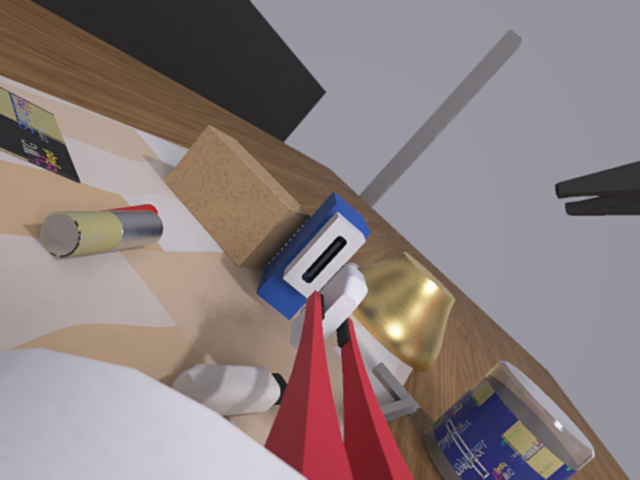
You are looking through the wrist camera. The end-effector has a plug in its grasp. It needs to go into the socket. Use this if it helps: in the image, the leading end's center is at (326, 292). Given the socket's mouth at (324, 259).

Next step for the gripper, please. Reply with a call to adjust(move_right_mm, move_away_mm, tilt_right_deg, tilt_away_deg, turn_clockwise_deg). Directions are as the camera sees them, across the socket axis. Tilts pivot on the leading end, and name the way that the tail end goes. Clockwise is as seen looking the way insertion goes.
adjust(-0.2, -0.2, 0, 0, 0)
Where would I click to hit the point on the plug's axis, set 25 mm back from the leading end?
(328, 318)
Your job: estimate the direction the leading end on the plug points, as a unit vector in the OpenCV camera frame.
[-0.01, -0.25, 0.97]
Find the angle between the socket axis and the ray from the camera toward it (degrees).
16.8°
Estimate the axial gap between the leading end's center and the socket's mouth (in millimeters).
42.7 mm
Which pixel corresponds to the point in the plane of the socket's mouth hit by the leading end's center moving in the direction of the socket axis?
(324, 260)
